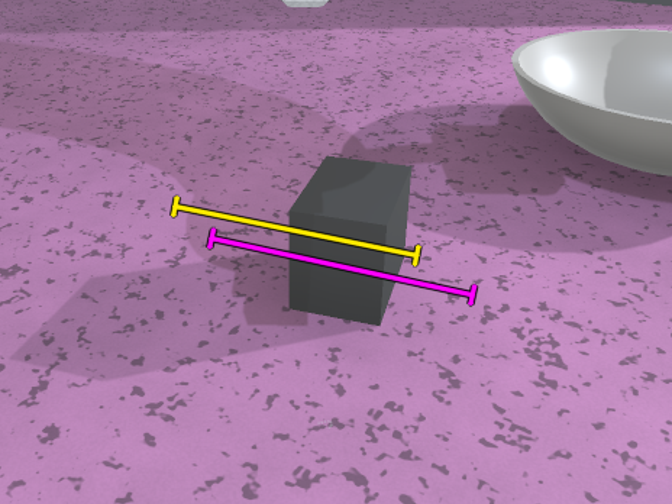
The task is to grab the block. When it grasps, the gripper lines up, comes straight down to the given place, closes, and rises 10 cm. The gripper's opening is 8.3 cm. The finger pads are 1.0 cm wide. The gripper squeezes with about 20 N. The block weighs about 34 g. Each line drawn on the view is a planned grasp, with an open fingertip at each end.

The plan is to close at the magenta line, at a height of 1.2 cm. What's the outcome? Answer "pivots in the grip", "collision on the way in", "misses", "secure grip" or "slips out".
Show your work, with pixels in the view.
Open fingertips: [211, 238] and [472, 294]
Way in: clear.
The fingers overlap it by 2.2 cm from their tips.
Width at the pads: 2.7 cm
Once gripped, the pads press on it head-on.
Weight: about 34 g
Center of mass: [351, 236], 1.1 cm horizontally from the middle of where it's gripped
The pads can hold that.
Answer: secure grip
